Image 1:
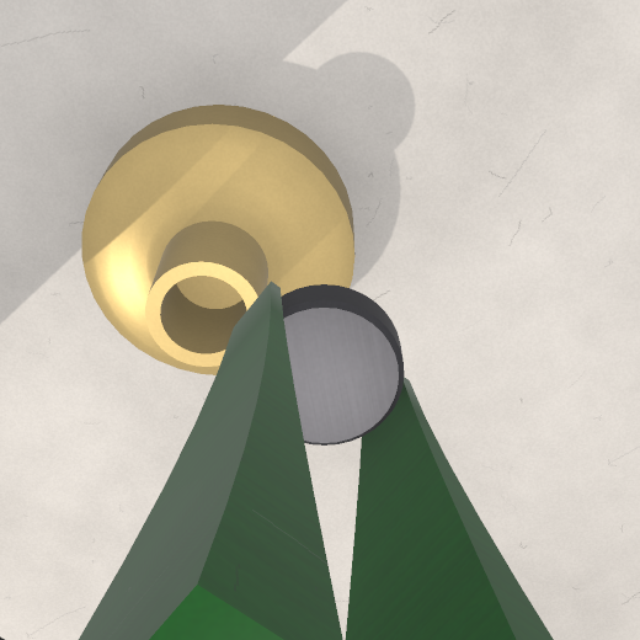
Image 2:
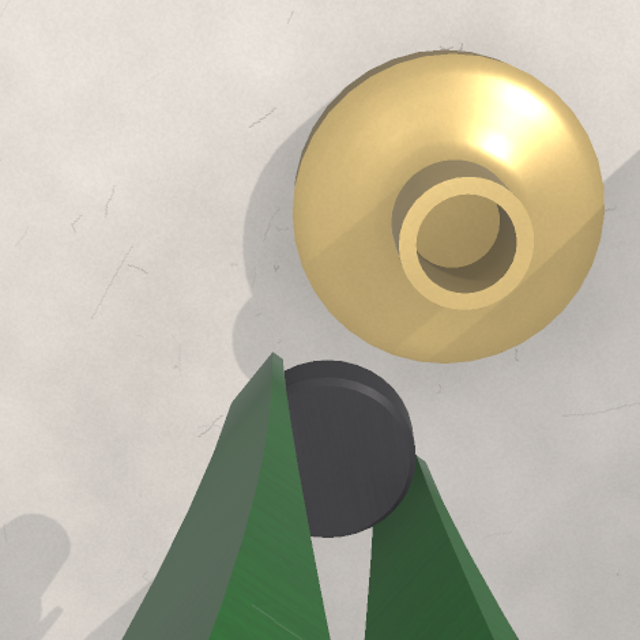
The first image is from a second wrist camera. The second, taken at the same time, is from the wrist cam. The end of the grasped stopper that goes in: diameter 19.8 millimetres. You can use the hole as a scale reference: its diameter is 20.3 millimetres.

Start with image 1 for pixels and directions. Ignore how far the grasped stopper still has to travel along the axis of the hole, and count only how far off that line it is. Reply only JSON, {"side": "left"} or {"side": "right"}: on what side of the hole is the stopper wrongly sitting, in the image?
{"side": "right"}

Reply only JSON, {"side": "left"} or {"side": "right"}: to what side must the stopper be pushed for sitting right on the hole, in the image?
{"side": "left"}

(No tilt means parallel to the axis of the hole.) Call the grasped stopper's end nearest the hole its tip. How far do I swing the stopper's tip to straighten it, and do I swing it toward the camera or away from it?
4°, toward the camera

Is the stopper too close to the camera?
Yes.

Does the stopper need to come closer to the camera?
No.

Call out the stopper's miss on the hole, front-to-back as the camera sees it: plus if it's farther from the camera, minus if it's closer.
-23.3 mm
